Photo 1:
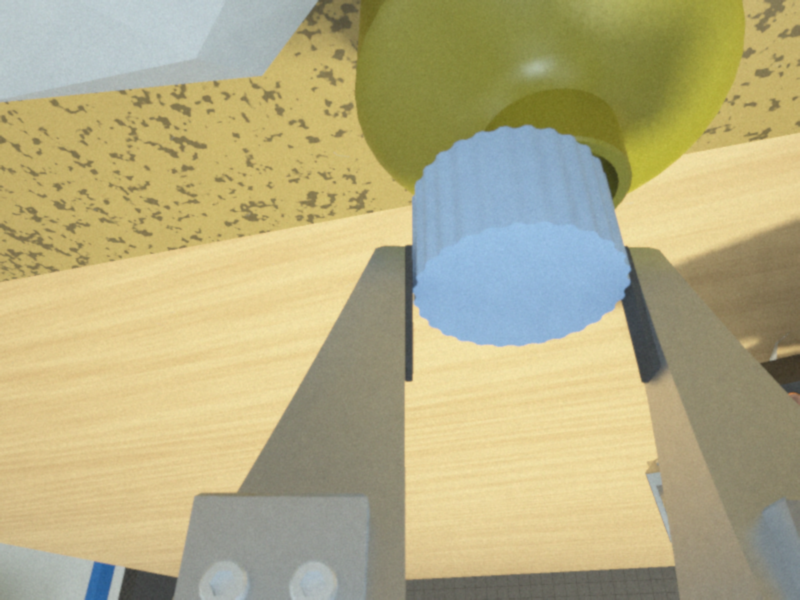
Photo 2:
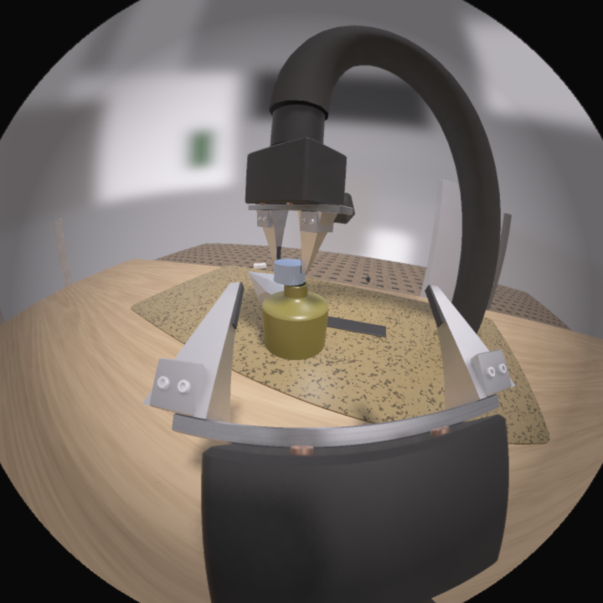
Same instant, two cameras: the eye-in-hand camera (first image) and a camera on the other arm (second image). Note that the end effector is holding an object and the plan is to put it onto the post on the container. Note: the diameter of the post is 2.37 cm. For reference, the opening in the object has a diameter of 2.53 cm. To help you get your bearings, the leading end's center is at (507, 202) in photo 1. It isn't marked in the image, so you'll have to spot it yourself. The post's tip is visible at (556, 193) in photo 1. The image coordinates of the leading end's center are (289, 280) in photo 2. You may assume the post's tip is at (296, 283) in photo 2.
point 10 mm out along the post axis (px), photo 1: (565, 242)
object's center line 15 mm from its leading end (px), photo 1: (516, 275)
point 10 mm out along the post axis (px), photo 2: (296, 273)
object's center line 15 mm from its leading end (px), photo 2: (289, 265)
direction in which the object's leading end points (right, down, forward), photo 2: [-0.06, 0.92, 0.40]
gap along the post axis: 1.0 mm
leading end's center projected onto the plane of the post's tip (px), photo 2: (289, 281)
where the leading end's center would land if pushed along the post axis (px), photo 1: (506, 197)
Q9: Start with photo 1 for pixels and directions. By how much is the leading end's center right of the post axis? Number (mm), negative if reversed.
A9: -8.0
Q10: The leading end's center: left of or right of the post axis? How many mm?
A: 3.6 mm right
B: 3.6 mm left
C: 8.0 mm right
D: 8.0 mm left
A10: D
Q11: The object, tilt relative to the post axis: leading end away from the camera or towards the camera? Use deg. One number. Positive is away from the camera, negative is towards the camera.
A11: 2
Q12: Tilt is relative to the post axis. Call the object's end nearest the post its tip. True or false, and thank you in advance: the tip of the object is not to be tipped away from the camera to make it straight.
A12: True
